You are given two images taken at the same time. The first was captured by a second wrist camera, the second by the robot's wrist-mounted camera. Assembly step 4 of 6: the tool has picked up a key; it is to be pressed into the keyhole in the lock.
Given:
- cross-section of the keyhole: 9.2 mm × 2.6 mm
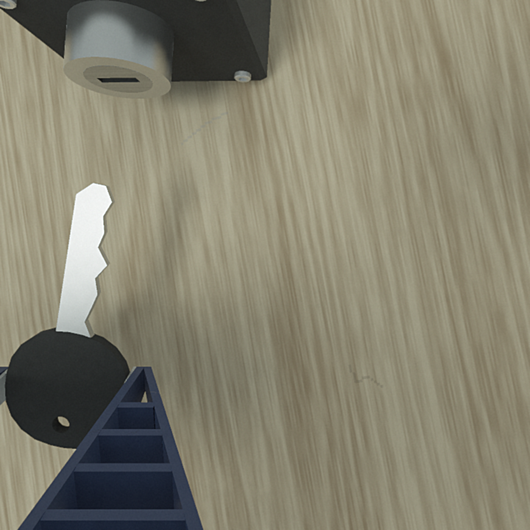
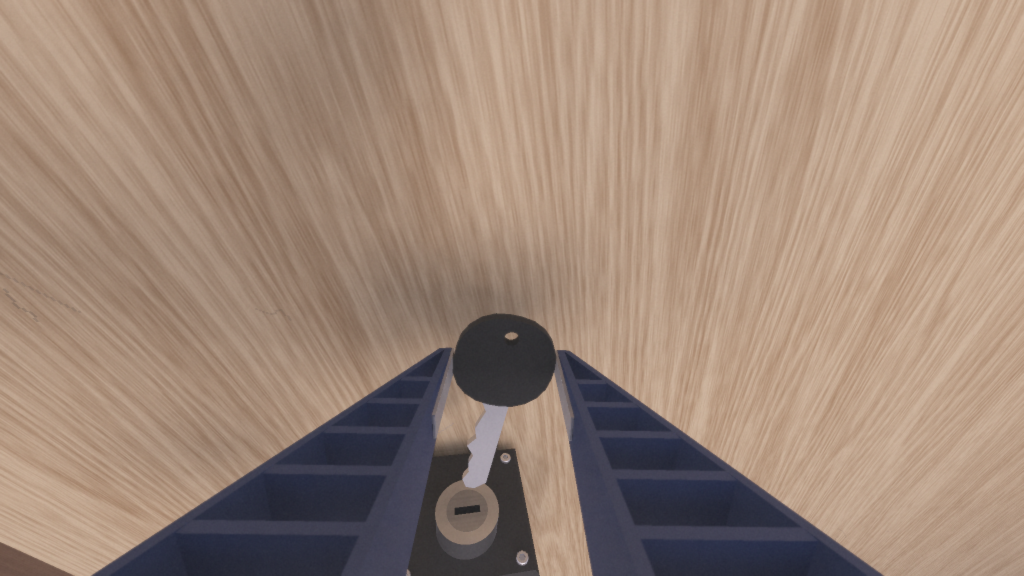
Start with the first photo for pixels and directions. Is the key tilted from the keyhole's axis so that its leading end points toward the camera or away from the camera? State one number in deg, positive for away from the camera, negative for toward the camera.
-14

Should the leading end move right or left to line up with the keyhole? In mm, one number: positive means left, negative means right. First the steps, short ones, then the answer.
Leading end at (101, 184), keyhole at (118, 79)
Gap along the axis ≈ 24.2 mm
Pushed straight in, it lands at (109, 72)
Its miss has a component of 10.1 px left
Scale that way ≈ 4.86 px/mm
Offset = 10.1 / 4.86 = 2.1 mm
Answer: -2.1

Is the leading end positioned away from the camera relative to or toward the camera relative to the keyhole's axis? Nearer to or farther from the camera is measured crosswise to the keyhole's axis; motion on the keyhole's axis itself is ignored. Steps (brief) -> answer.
The first photo: leading end at (101, 184), keyhole at (118, 79)
The second photo: leading end at (470, 484), keyhole at (467, 509)
Let g be the gap along the axis, d the offset away from the first photo's camera, and s the offset to the right in the first photo
s ≈ -2.1 mm
In the first photo it looks 21.5 mm out along the axis: 0.94 g + 0.35 d = 21.5
In the second photo it looks 7.0 mm out along the axis: 0.44 g + 0.84 d + 0.33 s = 7.0
Solving: g = 24.2 mm, d = -3.5 mm
Answer: toward

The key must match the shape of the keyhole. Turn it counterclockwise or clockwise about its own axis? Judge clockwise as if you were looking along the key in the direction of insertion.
counterclockwise
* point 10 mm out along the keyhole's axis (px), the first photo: (115, 124)
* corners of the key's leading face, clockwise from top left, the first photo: (93, 183), (97, 183), (109, 186), (105, 186)
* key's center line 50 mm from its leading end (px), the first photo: (66, 400)
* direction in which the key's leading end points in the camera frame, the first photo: [0.21, -0.96, -0.17]
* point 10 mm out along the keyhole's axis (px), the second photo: (467, 495)
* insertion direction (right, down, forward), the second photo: [-0.08, 0.82, 0.56]
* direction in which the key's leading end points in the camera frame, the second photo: [-0.24, 0.90, 0.37]
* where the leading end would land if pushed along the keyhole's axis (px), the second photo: (468, 521)

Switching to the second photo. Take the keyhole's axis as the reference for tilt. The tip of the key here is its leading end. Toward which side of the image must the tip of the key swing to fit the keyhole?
Right

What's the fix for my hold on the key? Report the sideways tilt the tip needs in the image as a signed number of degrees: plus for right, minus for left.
10°
